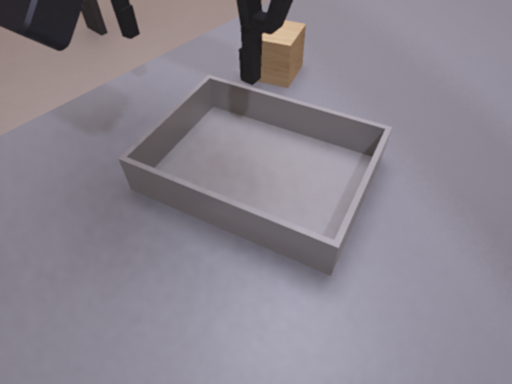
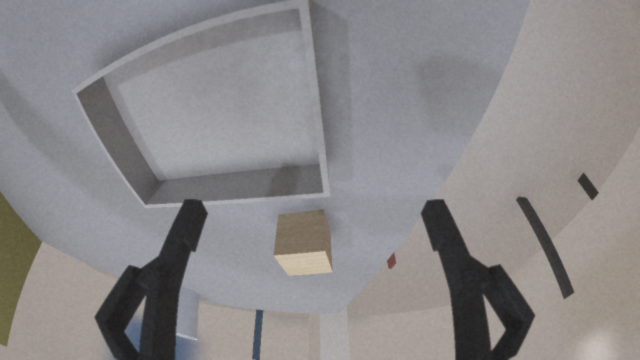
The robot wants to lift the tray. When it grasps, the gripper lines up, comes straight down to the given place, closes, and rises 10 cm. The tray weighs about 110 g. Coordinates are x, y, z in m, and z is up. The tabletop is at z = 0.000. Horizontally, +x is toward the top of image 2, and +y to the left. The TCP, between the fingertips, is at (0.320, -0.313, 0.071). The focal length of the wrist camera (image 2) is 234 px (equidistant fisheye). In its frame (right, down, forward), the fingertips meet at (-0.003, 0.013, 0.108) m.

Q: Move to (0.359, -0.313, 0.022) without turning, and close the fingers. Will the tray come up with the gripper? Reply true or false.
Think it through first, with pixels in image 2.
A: Open fingertips: (216, 91) and (412, 91)
Their height above the table: 0.022 m
Way in: clear.
The fingers overlap it by 0.012 m from their tips.
Width at the pads: 0.004 m
Once gripped, the pads press on it head-on.
Weight: about 110 g
Center of mass: (198, 118), 0.081 m horizontally from the middle of where it's gripped
The pads can hold that.
Answer: true

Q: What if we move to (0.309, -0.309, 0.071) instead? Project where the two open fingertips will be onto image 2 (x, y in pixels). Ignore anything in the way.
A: (205, 218) and (410, 219)
